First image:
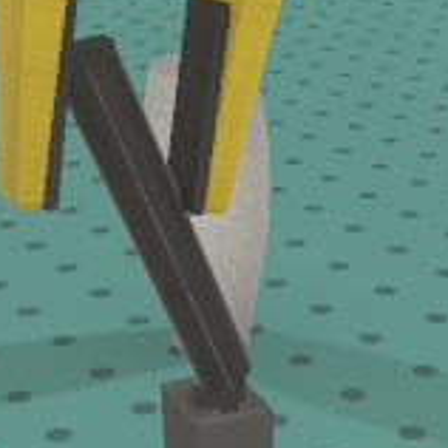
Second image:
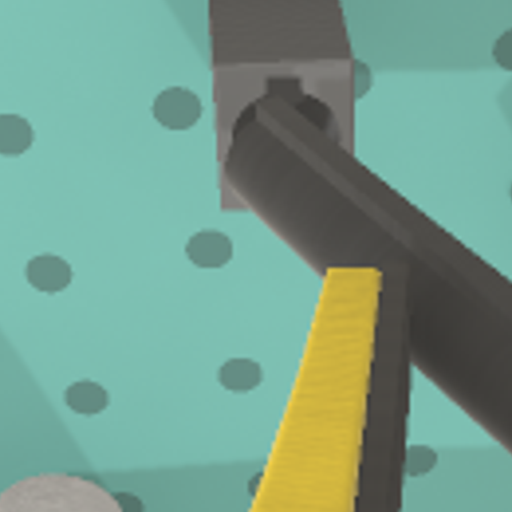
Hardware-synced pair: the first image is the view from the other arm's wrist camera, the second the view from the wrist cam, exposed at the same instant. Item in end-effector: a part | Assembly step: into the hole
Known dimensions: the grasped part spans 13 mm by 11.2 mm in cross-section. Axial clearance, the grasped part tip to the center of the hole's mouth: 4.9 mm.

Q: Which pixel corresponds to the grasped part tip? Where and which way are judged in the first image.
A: (224, 370)
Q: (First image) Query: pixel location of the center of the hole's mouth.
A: (215, 394)
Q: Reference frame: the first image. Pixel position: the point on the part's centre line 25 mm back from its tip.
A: (179, 271)
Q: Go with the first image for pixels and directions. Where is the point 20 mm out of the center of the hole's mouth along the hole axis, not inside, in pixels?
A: (212, 300)
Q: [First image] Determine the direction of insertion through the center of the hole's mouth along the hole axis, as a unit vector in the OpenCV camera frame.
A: [0.01, 0.88, 0.47]
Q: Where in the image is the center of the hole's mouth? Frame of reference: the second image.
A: (286, 138)
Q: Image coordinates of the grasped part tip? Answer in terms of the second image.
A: (271, 160)
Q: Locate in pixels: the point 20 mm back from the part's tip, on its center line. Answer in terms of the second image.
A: (356, 235)
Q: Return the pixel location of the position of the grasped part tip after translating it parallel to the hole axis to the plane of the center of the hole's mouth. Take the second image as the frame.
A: (268, 137)
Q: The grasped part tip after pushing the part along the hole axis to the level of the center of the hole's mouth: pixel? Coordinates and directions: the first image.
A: (225, 392)
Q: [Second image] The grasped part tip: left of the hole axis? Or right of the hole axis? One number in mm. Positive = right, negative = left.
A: -2
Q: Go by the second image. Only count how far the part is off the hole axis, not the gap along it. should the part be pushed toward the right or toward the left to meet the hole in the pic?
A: toward the right
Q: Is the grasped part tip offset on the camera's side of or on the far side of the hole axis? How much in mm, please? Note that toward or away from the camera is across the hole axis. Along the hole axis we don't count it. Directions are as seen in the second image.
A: 0 mm
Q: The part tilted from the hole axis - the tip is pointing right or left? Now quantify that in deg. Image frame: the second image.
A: 22° left
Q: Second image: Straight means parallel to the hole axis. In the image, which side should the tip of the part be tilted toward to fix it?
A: Right
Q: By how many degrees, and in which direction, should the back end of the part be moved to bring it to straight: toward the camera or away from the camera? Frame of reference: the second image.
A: 3°, away from the camera
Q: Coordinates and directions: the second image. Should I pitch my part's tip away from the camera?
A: No.
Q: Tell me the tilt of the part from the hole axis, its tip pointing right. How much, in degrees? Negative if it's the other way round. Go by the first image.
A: 18
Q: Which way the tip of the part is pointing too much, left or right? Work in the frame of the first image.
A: It points too much to the right.
